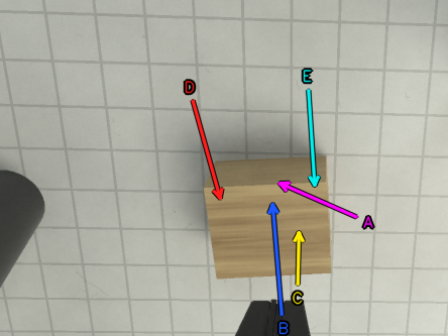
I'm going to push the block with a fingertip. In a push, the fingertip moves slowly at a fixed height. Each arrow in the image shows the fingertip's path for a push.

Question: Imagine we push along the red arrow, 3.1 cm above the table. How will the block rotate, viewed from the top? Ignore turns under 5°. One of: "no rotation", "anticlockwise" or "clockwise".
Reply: anticlockwise
